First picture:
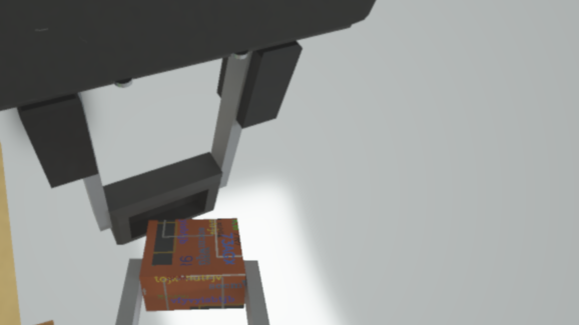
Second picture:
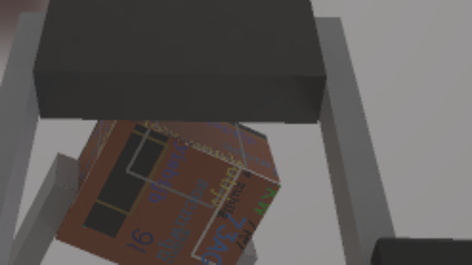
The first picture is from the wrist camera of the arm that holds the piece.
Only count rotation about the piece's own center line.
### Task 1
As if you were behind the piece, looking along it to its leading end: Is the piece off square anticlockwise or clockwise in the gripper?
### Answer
anticlockwise
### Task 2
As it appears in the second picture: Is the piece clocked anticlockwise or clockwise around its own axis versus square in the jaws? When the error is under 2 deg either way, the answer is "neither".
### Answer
clockwise
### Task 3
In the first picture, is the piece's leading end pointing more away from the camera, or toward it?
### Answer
away
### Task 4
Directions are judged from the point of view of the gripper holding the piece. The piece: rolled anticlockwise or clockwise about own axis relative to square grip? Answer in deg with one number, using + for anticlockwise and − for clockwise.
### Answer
+3
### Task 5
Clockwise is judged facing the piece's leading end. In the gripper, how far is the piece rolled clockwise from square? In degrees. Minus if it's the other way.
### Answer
+3
